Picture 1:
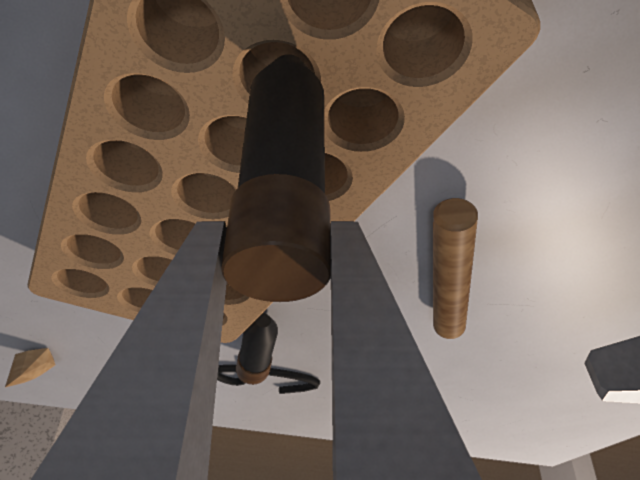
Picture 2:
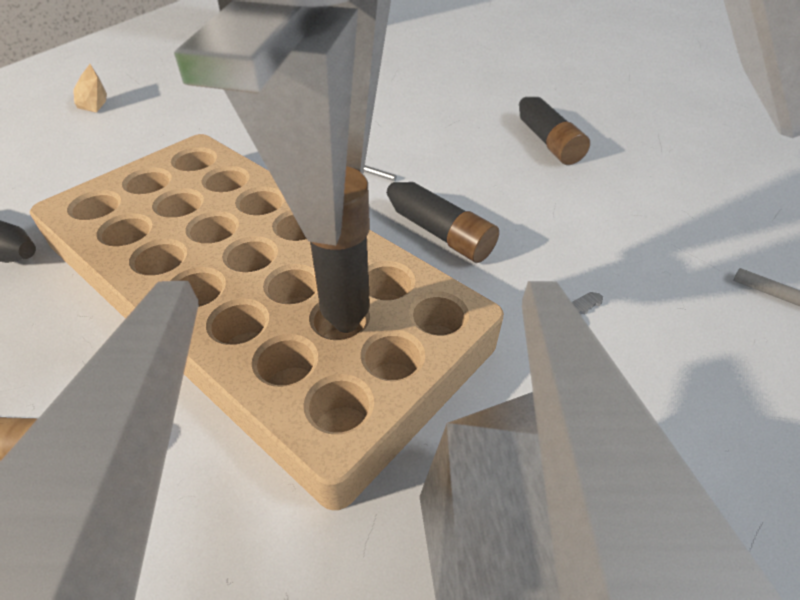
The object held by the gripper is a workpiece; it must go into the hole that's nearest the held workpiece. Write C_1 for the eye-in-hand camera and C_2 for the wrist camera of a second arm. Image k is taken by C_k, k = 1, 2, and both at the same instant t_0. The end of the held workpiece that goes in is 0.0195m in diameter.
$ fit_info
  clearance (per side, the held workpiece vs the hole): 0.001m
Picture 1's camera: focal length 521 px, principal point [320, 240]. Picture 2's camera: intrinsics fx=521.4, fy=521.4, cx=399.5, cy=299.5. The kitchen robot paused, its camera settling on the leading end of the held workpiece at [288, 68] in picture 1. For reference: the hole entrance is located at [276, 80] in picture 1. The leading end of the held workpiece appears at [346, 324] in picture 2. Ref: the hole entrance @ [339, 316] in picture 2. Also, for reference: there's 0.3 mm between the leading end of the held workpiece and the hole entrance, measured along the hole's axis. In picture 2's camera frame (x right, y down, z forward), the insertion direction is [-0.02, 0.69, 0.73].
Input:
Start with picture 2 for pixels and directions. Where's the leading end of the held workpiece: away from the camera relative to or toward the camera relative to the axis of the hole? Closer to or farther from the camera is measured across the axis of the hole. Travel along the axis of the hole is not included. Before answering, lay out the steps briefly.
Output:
Picture 2: leading end at [346, 324], hole at [339, 316]
Picture 1: leading end at [288, 68], hole at [276, 80]
Let g be the gap along the axis, d the offset away from picture 2's camera, and s the offset to the right in picture 2
s ≈ 2.6 mm
In picture 2 it looks -3.3 mm out along the axis: 0.67 g + 0.74 d - 0.01 s = -3.3
In picture 1 it looks 2.9 mm across the axis (right is positive): -0.88 d - 0.48 s = 2.9
Solving: g = 0.3 mm, d = -4.7 mm
So: Toward
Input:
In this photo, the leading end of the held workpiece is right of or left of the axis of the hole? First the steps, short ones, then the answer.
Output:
Leading end at [346, 324], hole at [339, 316]
Gap along the axis ≈ 0.3 mm
Pushed straight in, it lands at [346, 324]
Its miss has a component of 6.4 px right
Scale that way ≈ 2.46 px/mm
Offset = 6.4 / 2.46 = 2.6 mm
So: Right
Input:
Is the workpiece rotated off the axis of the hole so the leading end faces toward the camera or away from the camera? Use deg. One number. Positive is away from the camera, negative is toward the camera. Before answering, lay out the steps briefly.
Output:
If it were straight, the workpiece would be seen about 41° from end-on
It's seen about 40° from end-on
Its rear end leans 41 - 40 = 1° toward the camera, so its leading end points away from the camera
So: 1
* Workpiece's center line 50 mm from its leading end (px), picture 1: [280, 206]
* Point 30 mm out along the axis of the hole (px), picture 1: [267, 154]
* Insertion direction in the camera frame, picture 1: [0.03, -0.80, 0.60]
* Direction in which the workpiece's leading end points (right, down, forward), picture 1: [0.00, -0.80, 0.60]
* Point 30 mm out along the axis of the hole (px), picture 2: [334, 262]
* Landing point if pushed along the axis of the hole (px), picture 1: [288, 67]
